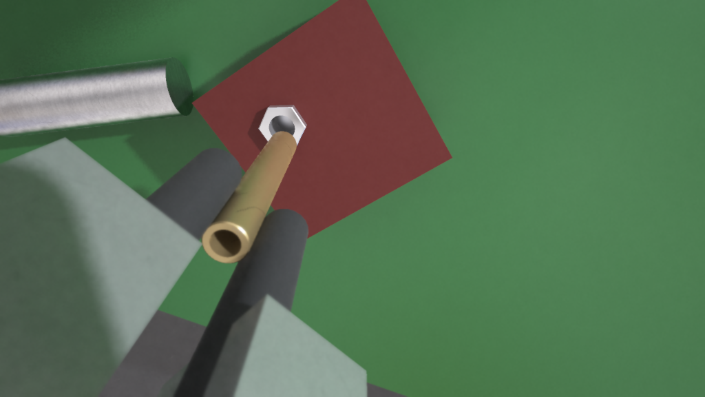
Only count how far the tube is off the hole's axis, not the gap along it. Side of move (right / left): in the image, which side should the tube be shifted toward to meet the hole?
Left

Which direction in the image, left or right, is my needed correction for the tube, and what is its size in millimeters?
Left, 4.7 mm

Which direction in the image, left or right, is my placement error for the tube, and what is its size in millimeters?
Right, 4.7 mm
